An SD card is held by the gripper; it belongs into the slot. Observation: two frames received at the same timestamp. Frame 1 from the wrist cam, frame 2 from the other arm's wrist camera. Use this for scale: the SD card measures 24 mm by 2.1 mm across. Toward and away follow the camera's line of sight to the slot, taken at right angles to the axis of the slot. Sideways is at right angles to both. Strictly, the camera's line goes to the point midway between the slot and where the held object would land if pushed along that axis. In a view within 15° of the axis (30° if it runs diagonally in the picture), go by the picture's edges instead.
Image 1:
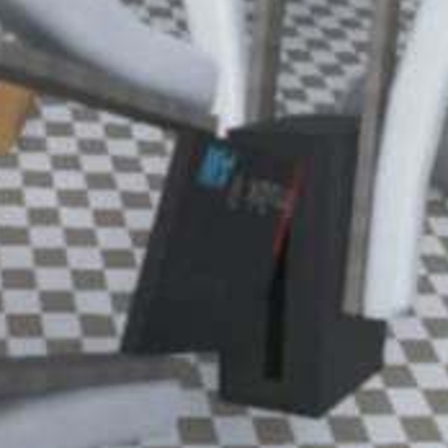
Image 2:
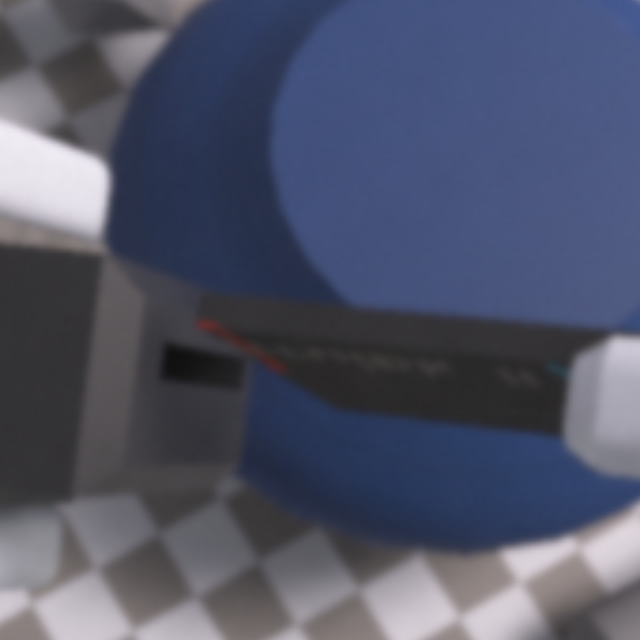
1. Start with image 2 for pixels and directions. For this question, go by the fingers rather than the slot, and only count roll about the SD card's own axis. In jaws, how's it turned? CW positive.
+9°

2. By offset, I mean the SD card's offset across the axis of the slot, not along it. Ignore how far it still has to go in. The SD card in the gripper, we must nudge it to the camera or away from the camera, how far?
Away from the camera, 5.7 mm.

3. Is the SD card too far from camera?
No

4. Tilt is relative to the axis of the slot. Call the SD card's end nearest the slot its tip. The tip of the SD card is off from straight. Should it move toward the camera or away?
toward

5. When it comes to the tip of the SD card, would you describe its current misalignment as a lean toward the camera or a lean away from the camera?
Away

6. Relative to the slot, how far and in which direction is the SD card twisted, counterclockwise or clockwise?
It's twisted 9° clockwise.

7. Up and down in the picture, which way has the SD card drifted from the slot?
Up

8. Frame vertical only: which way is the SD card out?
Toward the top
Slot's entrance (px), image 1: (276, 289)
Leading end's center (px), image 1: (270, 255)
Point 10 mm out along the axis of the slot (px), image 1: (245, 305)
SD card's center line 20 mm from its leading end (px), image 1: (204, 246)
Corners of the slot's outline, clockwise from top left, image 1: (271, 194), (289, 196), (282, 382), (263, 379)
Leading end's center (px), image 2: (273, 355)
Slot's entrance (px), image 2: (206, 368)
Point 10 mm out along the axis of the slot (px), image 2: (350, 386)
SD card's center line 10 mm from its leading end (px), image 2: (420, 371)
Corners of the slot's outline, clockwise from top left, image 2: (163, 339), (245, 358), (241, 392), (158, 380)
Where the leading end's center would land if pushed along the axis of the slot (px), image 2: (188, 345)
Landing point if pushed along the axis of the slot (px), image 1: (287, 247)
